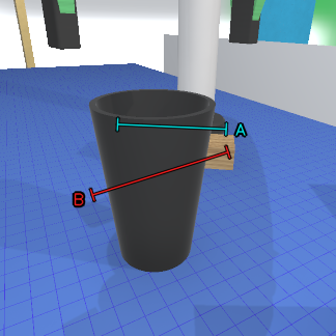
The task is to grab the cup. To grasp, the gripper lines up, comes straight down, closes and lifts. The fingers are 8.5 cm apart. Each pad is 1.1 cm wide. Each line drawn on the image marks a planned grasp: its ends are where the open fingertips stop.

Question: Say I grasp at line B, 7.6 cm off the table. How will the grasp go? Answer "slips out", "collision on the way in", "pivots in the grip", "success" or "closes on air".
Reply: slips out
